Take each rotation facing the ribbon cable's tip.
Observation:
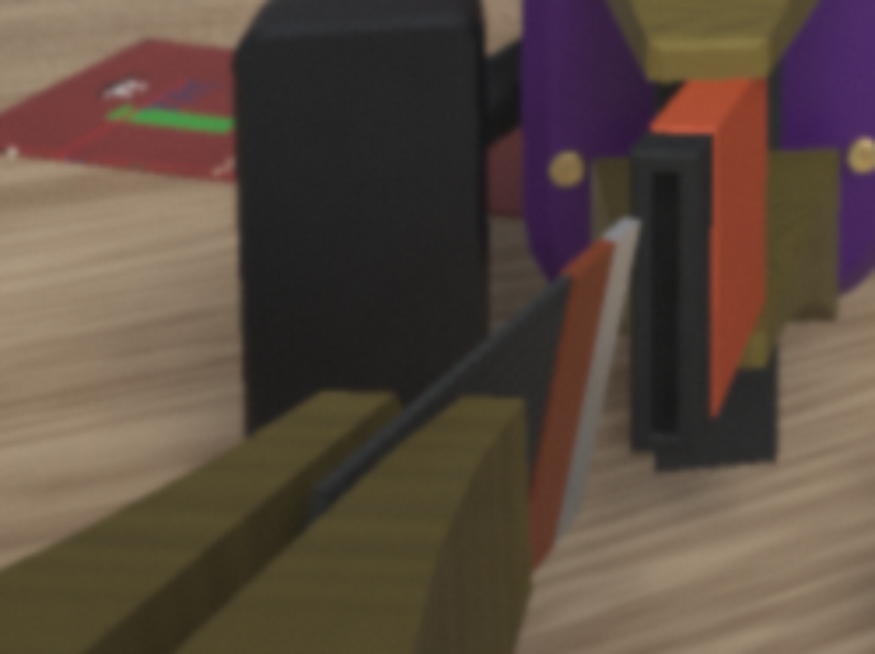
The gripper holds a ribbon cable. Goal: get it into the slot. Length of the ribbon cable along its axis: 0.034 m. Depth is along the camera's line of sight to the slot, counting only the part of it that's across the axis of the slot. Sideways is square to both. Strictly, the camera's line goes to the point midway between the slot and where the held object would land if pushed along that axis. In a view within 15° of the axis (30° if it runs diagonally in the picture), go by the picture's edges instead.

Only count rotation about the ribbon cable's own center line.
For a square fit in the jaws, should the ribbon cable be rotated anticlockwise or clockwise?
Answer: Clockwise
